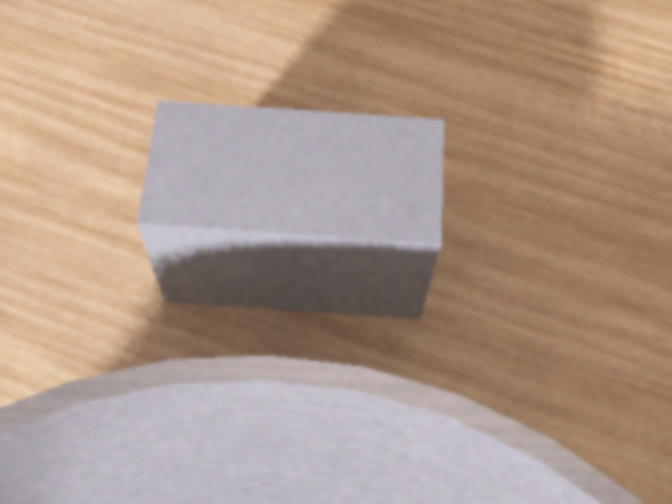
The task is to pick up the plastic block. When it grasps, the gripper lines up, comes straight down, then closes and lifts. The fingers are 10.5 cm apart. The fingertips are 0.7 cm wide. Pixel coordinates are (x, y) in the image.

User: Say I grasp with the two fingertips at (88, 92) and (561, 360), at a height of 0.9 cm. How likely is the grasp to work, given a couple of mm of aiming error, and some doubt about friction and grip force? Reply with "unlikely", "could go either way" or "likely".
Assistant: could go either way
